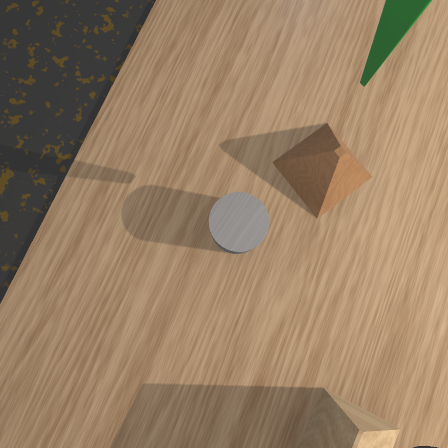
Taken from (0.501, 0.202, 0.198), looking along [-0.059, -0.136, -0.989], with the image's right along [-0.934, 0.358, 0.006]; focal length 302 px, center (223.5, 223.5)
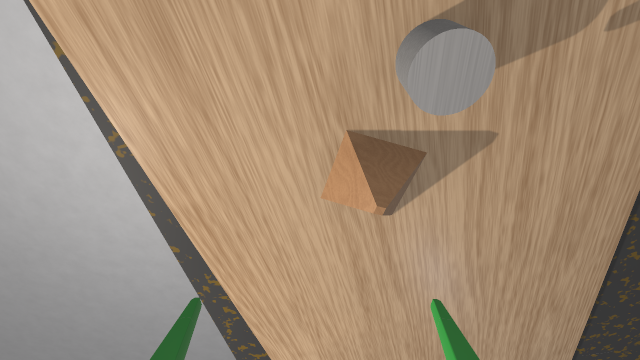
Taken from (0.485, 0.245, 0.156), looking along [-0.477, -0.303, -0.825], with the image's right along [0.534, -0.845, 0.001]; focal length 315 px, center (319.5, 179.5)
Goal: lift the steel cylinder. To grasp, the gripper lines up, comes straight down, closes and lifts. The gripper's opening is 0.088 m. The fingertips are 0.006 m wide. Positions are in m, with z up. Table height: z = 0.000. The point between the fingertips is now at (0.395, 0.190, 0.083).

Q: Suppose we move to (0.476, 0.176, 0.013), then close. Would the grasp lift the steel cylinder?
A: Yes

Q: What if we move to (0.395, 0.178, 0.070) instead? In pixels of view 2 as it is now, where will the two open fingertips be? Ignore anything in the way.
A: (237, 283) and (443, 284)

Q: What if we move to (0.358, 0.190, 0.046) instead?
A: (198, 274) and (362, 276)

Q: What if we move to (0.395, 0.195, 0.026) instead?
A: (224, 201) and (391, 202)

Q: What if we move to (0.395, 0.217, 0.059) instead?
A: (155, 227) and (365, 229)

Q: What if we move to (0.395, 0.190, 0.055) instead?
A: (220, 246) and (413, 248)

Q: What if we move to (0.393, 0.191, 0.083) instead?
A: (196, 301) and (426, 303)
